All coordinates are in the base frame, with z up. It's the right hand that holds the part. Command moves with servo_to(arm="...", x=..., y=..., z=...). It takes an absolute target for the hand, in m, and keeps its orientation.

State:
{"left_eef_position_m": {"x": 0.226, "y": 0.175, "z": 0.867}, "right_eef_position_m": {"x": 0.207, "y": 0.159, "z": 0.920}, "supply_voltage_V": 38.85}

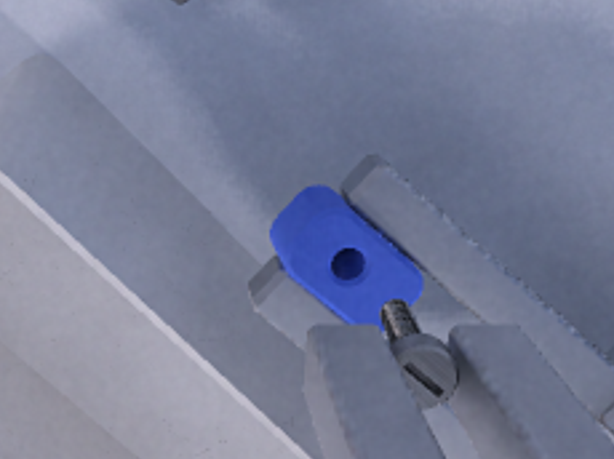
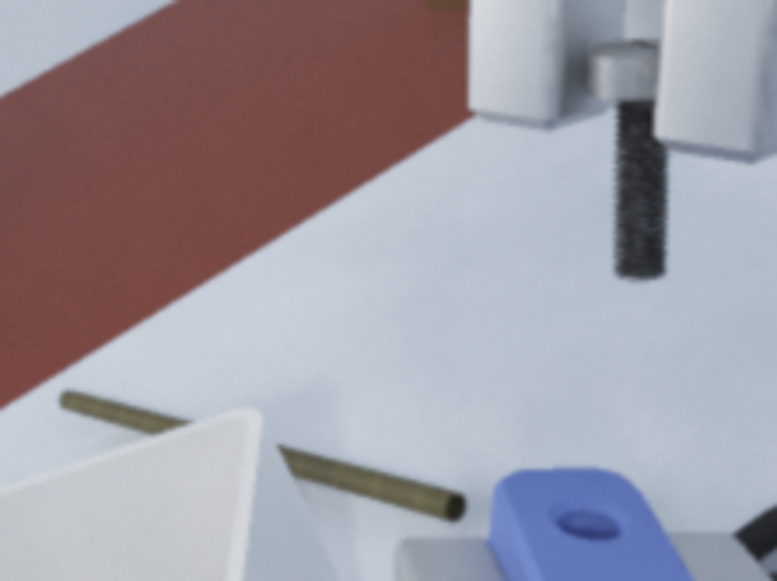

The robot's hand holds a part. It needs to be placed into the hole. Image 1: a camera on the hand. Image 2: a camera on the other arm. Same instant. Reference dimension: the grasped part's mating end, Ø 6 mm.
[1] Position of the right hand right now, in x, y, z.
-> {"x": 0.207, "y": 0.159, "z": 0.920}
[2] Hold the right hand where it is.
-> servo_to(arm="right", x=0.207, y=0.159, z=0.920)
